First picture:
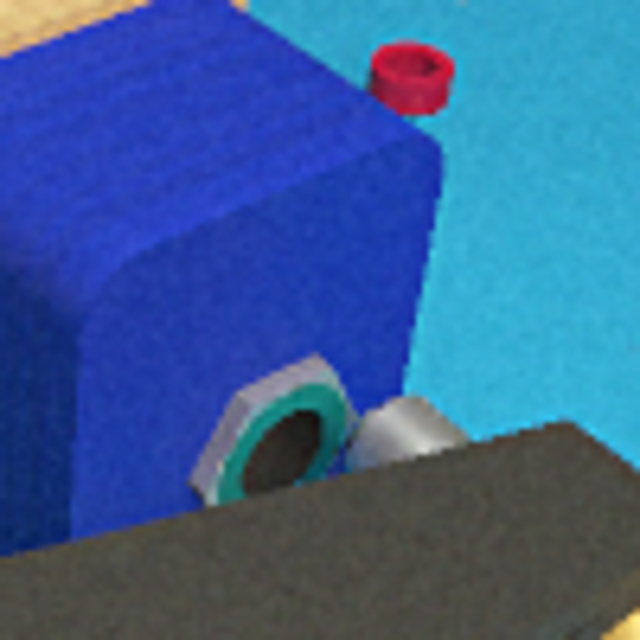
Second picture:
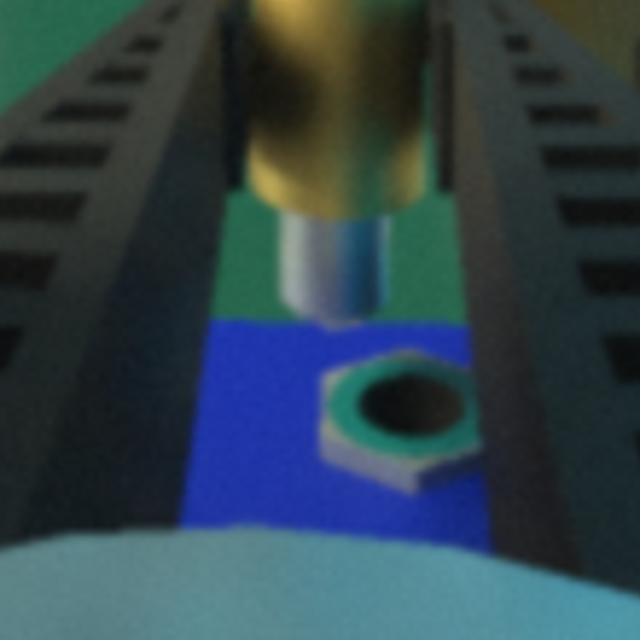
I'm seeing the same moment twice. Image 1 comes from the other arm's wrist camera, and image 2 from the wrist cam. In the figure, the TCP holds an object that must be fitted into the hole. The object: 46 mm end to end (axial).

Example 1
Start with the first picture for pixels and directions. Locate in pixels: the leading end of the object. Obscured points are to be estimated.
[375, 430]
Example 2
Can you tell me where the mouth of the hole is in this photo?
[282, 455]
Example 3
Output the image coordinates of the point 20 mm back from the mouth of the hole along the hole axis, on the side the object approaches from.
[421, 571]
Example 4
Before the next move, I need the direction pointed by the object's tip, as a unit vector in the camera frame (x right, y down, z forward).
[-0.60, -0.62, 0.50]
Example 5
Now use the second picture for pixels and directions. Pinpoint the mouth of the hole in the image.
[411, 405]
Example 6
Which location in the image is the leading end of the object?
[333, 308]
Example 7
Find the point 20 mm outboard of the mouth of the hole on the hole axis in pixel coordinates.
[407, 217]
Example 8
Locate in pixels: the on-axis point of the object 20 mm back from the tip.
[338, 121]
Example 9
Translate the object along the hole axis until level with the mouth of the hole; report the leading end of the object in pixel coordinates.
[335, 384]
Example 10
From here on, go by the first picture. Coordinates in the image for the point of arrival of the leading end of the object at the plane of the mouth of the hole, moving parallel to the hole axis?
[317, 384]
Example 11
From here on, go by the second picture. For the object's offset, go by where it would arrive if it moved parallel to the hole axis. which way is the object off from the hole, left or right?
left
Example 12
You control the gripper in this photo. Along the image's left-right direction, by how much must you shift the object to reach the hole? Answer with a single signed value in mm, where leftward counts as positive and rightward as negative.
-7.6 mm
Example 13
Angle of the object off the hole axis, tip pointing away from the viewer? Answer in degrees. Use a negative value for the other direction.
0
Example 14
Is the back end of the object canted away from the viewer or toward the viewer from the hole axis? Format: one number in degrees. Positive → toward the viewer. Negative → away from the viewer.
0
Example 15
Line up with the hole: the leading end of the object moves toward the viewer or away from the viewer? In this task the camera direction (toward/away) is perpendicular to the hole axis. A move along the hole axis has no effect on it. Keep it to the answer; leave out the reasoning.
Toward
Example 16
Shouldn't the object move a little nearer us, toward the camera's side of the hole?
Yes
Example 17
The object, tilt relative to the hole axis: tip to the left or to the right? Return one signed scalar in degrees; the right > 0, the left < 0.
-3
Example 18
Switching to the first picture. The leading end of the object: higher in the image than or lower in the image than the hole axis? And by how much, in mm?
7.6 mm higher
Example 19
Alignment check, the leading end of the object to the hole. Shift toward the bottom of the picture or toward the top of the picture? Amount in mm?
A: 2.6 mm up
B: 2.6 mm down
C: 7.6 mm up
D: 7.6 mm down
D
